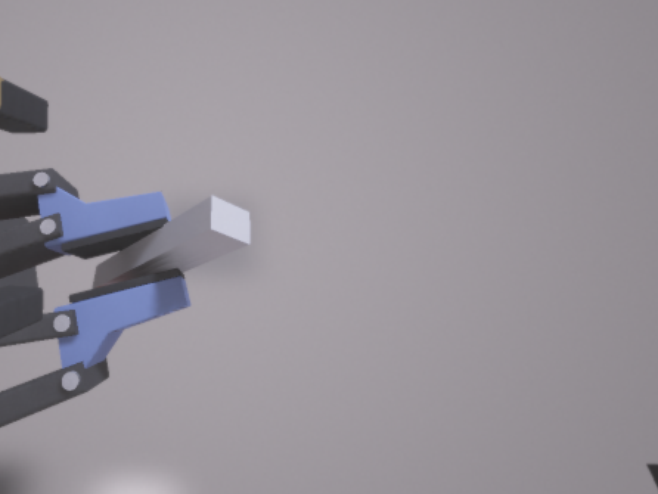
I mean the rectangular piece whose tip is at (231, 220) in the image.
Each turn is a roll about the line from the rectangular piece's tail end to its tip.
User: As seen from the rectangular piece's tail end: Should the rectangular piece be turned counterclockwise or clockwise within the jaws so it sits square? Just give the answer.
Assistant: clockwise

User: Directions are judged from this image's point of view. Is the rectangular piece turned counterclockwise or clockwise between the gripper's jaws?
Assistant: clockwise

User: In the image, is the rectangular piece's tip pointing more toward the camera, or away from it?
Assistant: toward

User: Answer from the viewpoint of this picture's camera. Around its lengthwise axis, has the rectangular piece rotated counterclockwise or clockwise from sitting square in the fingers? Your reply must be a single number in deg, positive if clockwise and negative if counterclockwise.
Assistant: +22

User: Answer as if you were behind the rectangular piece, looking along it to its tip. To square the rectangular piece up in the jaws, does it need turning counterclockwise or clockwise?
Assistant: clockwise
